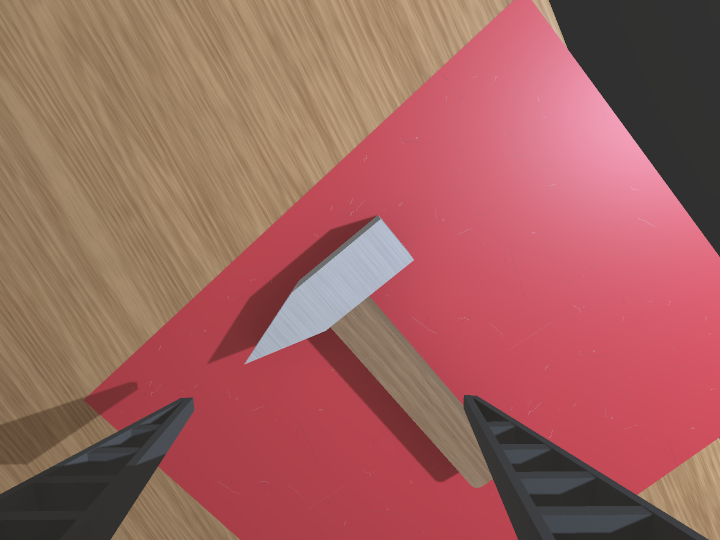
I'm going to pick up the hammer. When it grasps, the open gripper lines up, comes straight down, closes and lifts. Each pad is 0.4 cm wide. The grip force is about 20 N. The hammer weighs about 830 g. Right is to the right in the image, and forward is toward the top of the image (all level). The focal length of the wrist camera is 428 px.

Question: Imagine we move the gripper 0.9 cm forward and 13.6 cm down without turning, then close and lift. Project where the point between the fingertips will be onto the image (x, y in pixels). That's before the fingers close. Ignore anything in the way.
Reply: (344, 278)

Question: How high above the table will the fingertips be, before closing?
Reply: 2.6 cm

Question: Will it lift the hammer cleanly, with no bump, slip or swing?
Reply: No
